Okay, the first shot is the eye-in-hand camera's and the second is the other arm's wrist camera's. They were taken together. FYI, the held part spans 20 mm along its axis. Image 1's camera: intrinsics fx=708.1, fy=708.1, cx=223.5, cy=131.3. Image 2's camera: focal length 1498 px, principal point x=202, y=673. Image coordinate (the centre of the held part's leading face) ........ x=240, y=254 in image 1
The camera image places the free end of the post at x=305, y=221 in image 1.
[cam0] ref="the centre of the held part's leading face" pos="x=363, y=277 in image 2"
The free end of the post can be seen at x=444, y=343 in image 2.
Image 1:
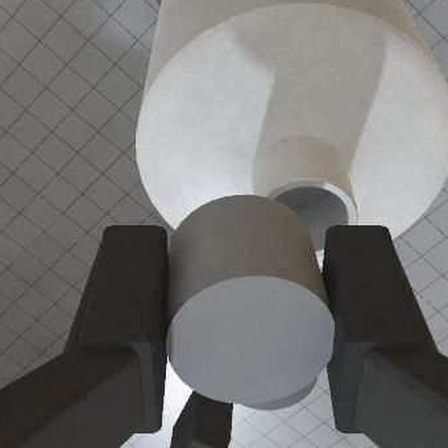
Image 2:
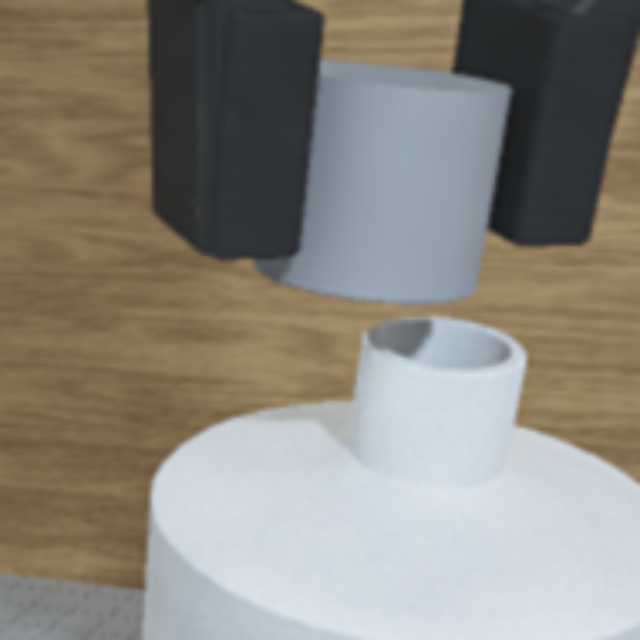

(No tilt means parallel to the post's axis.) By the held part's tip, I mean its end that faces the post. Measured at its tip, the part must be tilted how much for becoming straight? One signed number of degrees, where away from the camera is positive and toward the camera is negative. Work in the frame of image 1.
-5°

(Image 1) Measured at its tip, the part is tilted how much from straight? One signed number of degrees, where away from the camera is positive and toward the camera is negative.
+5°

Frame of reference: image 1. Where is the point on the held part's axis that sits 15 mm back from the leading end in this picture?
x=248, y=318

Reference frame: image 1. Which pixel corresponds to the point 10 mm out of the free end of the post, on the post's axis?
x=311, y=260

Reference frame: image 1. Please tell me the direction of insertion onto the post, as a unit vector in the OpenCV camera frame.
[0.00, -0.54, 0.84]

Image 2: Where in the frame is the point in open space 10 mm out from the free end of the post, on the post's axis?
x=459, y=255

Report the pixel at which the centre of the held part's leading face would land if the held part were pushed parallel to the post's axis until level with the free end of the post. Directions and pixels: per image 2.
x=353, y=350

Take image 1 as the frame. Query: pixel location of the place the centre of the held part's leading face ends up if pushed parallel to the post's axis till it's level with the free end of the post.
x=239, y=222
